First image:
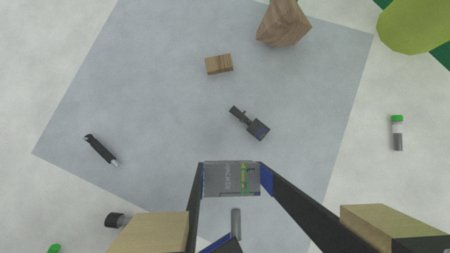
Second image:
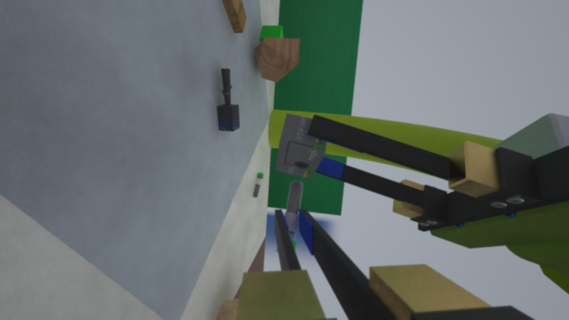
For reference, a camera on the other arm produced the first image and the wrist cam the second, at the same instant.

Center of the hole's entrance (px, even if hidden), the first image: [233, 192]
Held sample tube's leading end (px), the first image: [235, 208]
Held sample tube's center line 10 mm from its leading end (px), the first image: [235, 223]
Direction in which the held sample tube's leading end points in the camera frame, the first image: [0.00, -0.99, 0.13]
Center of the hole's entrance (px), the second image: [301, 165]
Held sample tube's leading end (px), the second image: [297, 182]
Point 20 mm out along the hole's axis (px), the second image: [295, 194]
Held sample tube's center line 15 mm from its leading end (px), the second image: [293, 205]
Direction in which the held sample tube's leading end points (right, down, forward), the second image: [0.18, -0.87, 0.46]
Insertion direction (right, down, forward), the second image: [0.20, -0.87, 0.45]
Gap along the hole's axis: 12 mm
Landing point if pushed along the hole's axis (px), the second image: [300, 166]
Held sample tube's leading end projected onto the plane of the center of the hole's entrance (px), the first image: [235, 192]
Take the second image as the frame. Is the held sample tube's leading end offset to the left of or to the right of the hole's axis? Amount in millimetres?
0 mm
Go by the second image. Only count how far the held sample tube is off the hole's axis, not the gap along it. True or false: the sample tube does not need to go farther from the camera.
True
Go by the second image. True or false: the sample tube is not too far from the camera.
False
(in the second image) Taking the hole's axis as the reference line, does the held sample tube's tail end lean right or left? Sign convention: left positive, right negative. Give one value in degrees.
-1
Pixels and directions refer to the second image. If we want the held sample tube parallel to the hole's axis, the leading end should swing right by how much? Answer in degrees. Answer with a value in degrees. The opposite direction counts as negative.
+1
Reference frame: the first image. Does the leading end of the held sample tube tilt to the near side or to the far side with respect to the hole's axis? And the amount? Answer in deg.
Far side, 1°
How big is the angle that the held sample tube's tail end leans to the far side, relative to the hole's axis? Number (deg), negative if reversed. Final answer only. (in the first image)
-1
